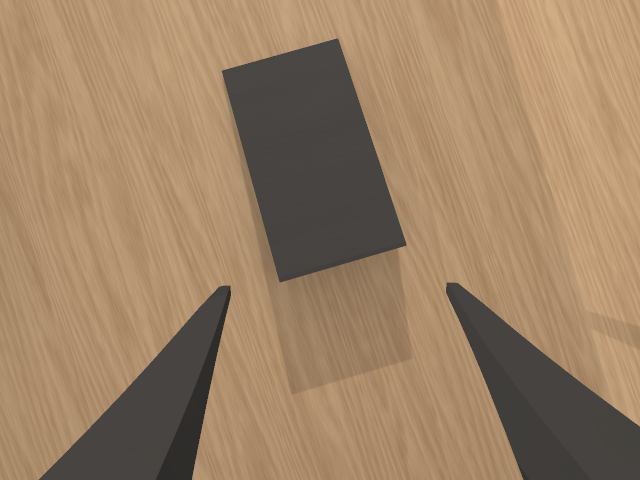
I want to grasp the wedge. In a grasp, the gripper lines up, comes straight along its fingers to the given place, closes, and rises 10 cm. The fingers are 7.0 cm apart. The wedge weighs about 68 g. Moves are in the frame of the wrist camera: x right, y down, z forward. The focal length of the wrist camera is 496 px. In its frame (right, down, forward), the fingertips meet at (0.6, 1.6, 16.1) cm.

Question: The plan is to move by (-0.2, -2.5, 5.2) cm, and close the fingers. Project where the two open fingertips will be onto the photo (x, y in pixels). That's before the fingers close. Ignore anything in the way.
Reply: (247, 220) and (410, 218)

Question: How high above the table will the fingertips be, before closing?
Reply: 2.2 cm

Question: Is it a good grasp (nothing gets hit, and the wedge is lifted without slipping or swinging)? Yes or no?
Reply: No

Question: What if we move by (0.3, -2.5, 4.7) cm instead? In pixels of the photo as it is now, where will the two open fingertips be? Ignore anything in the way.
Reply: (257, 217) and (424, 215)

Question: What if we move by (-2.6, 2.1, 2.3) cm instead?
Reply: (170, 340) and (359, 337)

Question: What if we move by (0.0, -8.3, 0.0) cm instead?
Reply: (230, 32) and (446, 32)

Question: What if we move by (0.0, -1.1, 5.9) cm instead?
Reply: (254, 251) and (412, 249)
